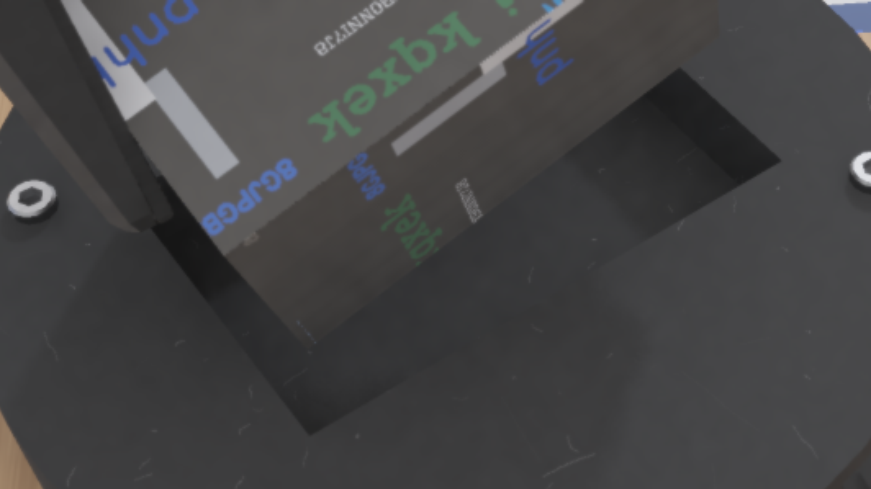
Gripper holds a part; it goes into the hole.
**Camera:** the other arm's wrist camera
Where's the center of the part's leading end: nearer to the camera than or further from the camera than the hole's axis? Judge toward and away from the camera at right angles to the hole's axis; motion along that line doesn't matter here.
Further
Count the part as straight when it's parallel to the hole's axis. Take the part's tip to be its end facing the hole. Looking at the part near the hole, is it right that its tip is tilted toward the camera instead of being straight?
No
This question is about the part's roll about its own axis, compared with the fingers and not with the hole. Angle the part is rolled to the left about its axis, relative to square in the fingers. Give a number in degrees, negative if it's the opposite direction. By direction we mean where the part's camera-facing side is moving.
-1.3
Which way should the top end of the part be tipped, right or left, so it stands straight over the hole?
It should be tipped right.
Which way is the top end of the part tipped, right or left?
It's tipped left.
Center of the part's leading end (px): x=428, y=87
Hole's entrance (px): x=456, y=177
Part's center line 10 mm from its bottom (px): x=408, y=43
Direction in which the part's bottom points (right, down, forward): [0.12, 0.29, 0.95]
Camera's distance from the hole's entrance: 19.0 cm
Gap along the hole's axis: 10.9 mm
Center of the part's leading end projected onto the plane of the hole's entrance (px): x=434, y=150
